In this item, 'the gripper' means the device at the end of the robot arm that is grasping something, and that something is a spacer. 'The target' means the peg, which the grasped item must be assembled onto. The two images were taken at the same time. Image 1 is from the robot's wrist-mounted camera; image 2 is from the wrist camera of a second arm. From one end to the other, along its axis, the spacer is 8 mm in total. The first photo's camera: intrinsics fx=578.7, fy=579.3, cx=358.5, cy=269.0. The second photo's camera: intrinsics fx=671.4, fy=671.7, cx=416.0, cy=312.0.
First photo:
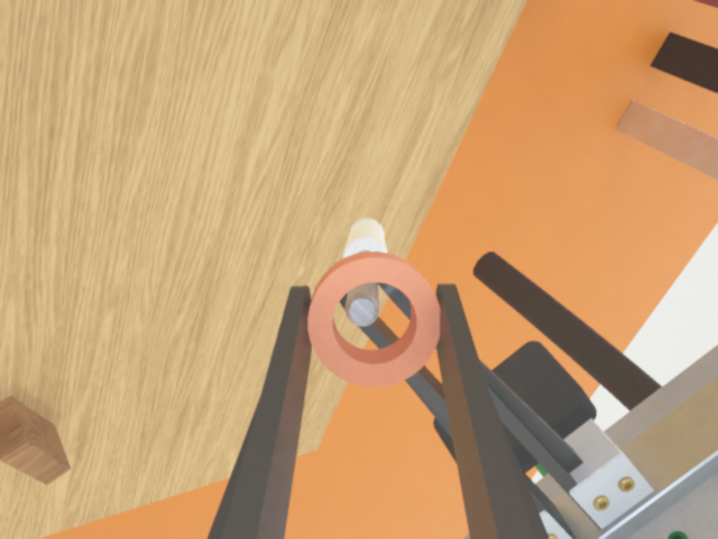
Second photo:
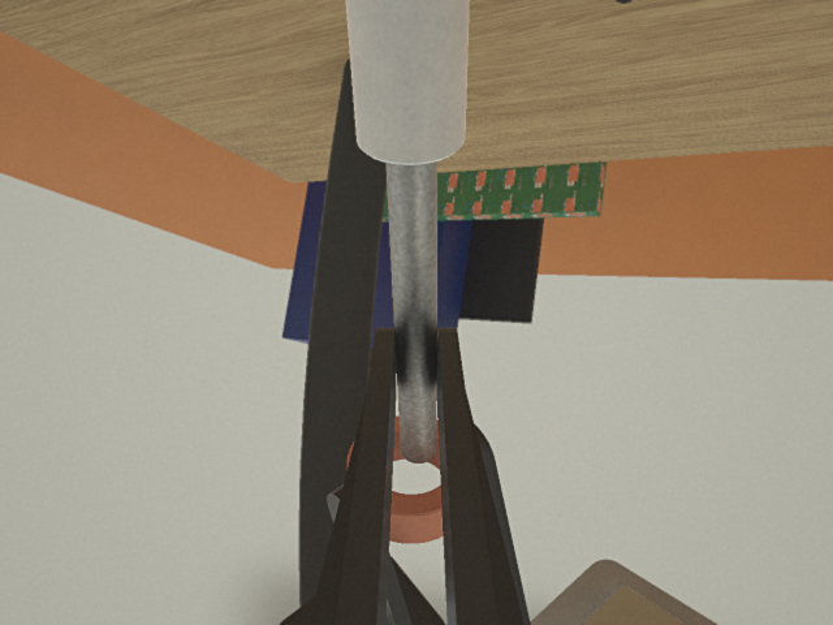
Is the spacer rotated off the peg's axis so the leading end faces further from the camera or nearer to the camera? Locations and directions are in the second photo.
further

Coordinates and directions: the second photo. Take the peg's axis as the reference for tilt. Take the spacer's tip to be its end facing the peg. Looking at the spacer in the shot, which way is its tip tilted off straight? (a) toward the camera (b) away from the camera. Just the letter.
b

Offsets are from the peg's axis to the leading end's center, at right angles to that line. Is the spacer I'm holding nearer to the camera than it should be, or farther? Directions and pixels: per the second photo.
It's nearer than it should be.

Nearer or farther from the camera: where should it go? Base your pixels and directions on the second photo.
farther

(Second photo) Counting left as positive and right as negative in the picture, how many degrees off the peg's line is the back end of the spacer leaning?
3°

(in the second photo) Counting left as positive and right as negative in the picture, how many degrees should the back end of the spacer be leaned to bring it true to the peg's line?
-3°
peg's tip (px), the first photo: x=362, y=310
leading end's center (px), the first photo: x=372, y=312
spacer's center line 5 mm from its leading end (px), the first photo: x=373, y=319
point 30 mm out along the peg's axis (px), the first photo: x=358, y=364
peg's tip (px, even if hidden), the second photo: x=418, y=452
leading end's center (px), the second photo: x=411, y=460
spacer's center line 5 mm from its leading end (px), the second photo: x=410, y=478
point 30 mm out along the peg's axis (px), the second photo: x=421, y=544
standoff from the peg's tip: 0.7 mm
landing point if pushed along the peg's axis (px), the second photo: x=411, y=458
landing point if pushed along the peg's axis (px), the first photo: x=372, y=311

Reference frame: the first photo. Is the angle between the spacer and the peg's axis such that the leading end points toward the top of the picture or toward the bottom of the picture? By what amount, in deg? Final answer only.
0°
